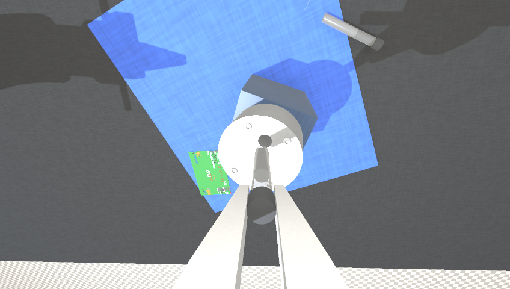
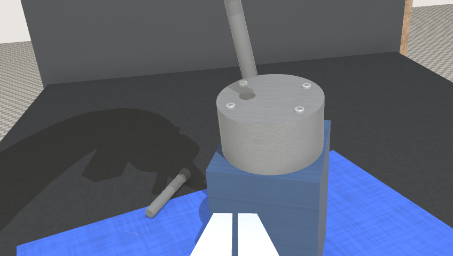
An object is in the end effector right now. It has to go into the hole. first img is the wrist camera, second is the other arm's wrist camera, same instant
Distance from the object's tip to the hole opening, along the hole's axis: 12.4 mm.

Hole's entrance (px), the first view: (264, 141)
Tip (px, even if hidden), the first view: (261, 151)
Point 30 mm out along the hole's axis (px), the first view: (257, 159)
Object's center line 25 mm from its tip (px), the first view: (261, 165)
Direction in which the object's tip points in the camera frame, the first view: [0.02, -0.28, 0.96]
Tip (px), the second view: (250, 77)
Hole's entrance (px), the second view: (247, 95)
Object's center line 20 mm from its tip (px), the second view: (243, 46)
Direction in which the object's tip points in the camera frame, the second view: [0.24, 0.90, 0.36]
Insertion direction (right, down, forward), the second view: [0.10, 0.85, 0.52]
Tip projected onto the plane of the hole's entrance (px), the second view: (251, 95)
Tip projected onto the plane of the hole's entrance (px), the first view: (264, 144)

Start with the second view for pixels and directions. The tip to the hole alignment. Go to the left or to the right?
Left

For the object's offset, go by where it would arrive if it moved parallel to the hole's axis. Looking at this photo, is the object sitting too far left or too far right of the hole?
It's sitting too far right.

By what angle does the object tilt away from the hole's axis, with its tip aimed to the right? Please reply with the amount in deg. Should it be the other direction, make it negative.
8.5

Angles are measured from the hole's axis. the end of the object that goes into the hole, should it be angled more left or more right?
left

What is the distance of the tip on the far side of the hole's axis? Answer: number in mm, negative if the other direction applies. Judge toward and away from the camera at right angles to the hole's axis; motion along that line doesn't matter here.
0.0

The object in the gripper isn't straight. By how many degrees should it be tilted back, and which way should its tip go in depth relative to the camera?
9.7°, tip away from the camera

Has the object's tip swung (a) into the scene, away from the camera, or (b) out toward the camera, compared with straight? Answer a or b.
b
